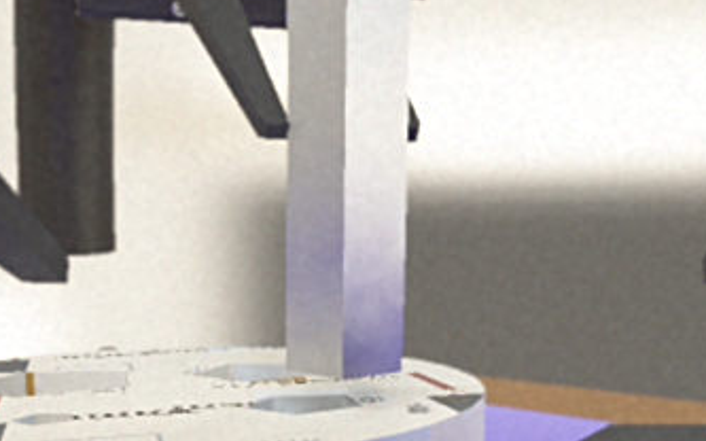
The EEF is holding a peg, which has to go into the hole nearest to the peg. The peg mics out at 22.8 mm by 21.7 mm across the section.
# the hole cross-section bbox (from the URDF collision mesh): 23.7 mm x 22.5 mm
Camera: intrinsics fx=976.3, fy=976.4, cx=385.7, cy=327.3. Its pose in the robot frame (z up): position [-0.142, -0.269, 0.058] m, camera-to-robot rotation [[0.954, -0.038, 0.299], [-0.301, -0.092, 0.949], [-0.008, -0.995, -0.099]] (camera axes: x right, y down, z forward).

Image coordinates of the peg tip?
[344, 367]
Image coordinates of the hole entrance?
[302, 402]
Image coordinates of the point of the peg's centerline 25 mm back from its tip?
[346, 242]
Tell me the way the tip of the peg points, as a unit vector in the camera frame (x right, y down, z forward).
[-0.02, 0.99, 0.17]
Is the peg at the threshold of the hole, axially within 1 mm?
No
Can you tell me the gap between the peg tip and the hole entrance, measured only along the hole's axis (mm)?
6.8 mm
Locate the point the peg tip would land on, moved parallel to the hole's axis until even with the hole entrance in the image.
[345, 400]
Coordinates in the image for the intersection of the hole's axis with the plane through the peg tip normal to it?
[302, 369]
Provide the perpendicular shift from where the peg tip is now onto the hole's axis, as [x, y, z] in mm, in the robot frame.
[-8.6, 0.3, 0.0]
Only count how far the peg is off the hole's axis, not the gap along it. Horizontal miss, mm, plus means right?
8.5 mm
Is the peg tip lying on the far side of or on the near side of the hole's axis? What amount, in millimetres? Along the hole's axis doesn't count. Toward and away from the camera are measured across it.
Can't tell exactly from this view: probably between 2.0 mm to the near side and 9.0 mm to the far side. A closer look or another angle would help.
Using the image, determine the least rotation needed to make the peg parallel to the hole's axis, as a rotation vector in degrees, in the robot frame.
[-4, 0, 0]
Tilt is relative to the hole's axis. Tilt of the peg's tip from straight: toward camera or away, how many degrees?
Away, 4°
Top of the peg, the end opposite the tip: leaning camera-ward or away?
Camera-ward
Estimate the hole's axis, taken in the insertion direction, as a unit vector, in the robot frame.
[0.00, 0.00, -1.00]
